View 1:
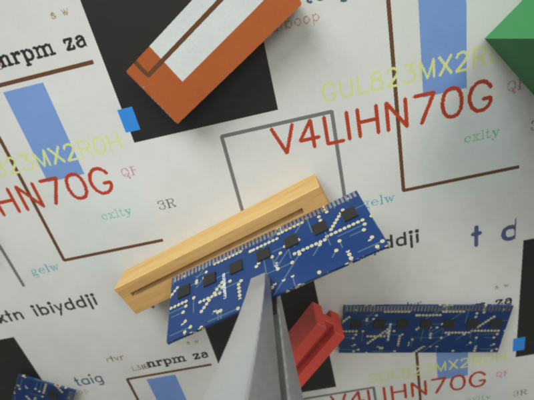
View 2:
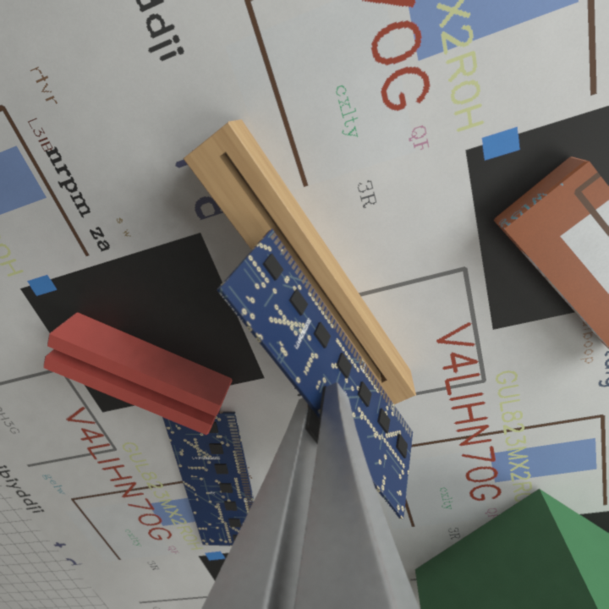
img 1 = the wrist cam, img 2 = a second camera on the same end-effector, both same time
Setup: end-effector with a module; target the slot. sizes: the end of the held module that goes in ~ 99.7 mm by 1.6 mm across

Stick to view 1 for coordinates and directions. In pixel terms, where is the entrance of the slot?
(213, 254)
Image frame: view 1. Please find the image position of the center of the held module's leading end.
(260, 237)
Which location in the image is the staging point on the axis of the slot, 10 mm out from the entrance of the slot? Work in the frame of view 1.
(210, 266)
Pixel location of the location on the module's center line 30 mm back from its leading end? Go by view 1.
(269, 284)
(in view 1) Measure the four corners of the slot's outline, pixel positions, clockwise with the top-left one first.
(132, 291), (298, 209), (301, 213), (135, 295)
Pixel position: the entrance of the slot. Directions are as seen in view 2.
(312, 280)
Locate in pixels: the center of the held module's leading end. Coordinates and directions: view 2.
(348, 342)
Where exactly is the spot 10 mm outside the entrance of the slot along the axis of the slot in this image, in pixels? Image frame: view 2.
(309, 292)
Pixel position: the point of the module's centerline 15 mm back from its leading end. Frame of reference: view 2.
(339, 369)
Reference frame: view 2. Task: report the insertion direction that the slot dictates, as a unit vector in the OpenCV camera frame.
[0.10, -0.44, 0.89]
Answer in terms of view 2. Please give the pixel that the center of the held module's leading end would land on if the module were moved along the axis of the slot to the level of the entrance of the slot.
(348, 338)
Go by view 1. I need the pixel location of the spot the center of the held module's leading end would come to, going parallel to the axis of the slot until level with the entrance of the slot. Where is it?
(260, 234)
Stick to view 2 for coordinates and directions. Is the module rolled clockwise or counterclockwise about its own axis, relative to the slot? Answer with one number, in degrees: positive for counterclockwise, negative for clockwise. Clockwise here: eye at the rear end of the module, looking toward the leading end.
-1
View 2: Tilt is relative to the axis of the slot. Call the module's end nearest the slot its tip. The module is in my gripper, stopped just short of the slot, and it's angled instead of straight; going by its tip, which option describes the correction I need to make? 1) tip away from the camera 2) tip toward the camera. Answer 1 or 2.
1
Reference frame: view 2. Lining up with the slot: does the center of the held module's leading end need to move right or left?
Left
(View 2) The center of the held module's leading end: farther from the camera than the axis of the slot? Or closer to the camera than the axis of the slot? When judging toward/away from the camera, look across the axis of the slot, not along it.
Farther
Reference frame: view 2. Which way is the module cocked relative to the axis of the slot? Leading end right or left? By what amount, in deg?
Right, 11°
